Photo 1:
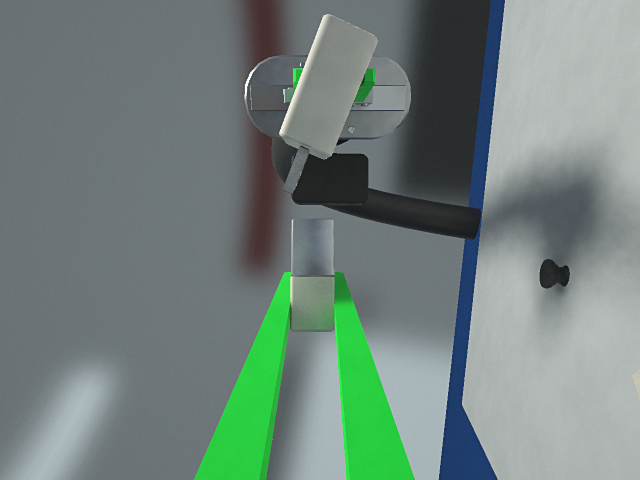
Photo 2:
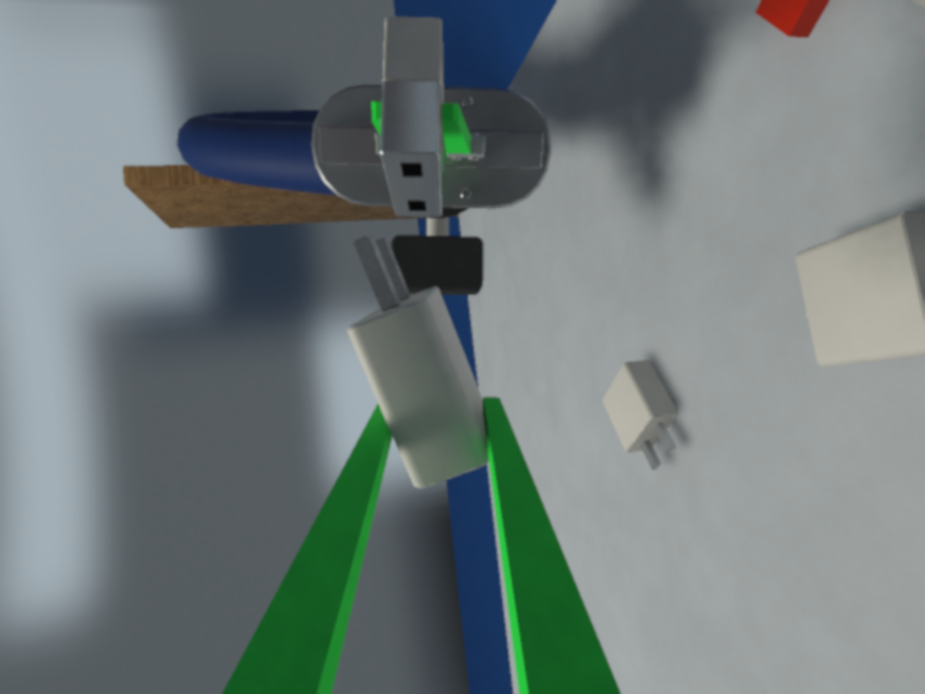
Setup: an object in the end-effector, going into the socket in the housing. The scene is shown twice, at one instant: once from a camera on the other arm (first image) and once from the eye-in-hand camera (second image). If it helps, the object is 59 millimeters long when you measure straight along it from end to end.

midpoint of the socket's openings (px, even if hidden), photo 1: (313, 228)
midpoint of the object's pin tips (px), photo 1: (289, 190)
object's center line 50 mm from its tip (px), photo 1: (335, 71)
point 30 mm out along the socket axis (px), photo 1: (313, 154)
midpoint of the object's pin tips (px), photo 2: (371, 239)
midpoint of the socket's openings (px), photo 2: (414, 189)
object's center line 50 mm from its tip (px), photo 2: (442, 412)
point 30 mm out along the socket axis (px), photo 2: (411, 294)
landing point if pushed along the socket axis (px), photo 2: (374, 177)
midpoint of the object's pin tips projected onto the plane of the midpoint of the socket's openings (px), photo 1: (288, 231)
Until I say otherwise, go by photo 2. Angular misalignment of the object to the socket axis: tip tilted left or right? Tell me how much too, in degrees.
left, 24°
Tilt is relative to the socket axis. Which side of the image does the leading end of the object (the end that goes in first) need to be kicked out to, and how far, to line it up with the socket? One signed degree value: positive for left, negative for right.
-24°
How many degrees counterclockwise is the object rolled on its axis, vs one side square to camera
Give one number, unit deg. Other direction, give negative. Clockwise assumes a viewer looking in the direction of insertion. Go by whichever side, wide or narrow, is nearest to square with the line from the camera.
9
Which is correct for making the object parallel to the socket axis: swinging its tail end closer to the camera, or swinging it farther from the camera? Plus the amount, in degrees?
closer, 16°
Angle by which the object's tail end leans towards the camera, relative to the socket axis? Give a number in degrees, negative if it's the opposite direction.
-16
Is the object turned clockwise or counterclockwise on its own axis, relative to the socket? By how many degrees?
counterclockwise, 6°
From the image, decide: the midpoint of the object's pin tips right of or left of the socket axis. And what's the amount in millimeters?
left, 11 mm
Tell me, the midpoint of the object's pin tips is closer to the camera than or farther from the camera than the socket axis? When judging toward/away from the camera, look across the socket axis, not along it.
closer
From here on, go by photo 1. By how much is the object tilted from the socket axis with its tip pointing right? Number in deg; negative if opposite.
-21
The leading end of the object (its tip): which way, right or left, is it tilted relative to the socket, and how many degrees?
Left, 21°
